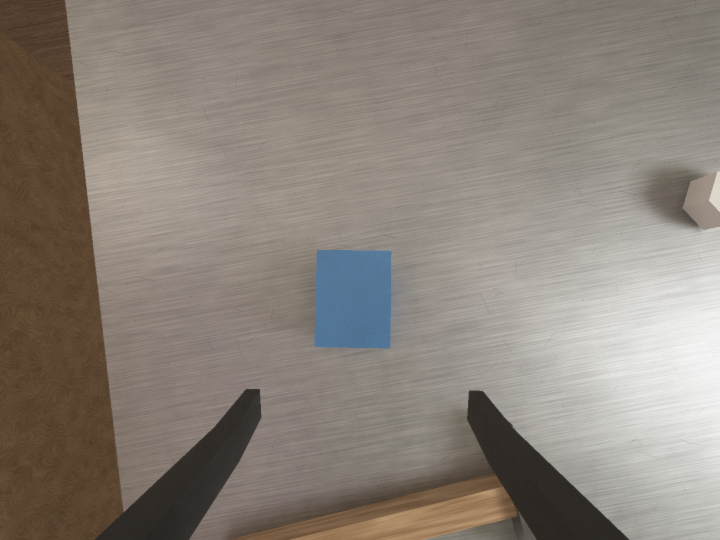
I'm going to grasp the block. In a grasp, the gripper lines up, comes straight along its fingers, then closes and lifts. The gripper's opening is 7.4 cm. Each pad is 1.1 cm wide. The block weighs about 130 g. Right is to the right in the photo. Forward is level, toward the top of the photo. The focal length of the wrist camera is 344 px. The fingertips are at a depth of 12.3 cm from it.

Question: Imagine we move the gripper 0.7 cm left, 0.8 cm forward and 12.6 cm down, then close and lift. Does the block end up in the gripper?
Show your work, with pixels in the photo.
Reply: Open fingertips: [303, 339] and [405, 340]
Their height above the table: 0.8 cm
Way in: clear.
The fingers overlap it by 1.8 cm from their tips.
Width at the pads: 4.4 cm
Once gripped, the pads press on it head-on.
Weight: about 130 g
Center of mass: [354, 298]
The pads can hold that.
Answer: Yes.

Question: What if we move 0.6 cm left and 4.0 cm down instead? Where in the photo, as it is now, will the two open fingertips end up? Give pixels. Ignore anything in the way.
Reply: [274, 377] and [430, 378]

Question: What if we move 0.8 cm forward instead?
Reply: [261, 380] and [467, 382]
